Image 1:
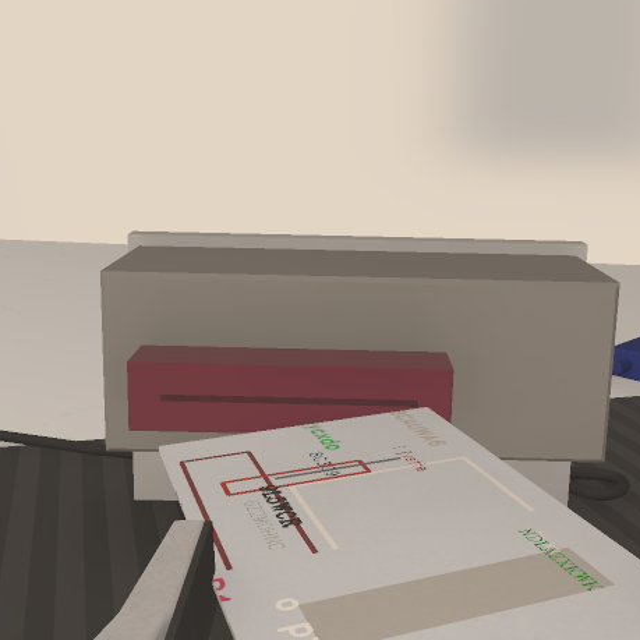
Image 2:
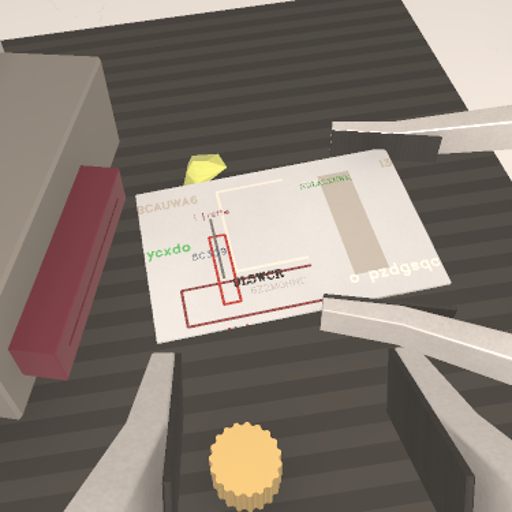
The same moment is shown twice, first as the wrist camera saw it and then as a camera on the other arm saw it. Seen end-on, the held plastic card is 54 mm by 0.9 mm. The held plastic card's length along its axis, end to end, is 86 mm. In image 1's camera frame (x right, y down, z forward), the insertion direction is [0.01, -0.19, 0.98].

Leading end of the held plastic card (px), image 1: [299, 427]
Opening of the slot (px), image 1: [289, 400]
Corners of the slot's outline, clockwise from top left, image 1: [164, 394], [415, 400], [415, 406], [164, 401]
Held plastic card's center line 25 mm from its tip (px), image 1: [342, 476]
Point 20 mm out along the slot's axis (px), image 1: [283, 435]
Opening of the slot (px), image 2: [95, 265]
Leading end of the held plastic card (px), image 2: [145, 263]
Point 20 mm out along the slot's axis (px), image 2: [159, 271]
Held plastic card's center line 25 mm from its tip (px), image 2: [225, 247]
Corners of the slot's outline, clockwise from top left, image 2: [116, 199], [117, 201], [70, 344], [69, 341]
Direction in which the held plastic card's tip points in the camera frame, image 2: [-0.98, 0.19, -0.05]
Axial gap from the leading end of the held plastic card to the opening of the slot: 15.0 mm
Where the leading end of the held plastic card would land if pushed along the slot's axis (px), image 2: [98, 258]
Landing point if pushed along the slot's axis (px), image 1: [303, 402]
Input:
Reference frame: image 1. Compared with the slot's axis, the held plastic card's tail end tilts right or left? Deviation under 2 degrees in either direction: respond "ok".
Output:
Right
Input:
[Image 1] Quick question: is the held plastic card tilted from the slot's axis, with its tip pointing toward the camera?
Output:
No
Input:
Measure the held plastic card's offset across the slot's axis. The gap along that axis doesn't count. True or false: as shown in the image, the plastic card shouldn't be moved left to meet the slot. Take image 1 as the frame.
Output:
False
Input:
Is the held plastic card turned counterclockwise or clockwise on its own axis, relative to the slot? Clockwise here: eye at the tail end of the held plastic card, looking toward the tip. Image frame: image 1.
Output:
Counterclockwise
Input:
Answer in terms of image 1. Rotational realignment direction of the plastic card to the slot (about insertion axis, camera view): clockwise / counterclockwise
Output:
clockwise
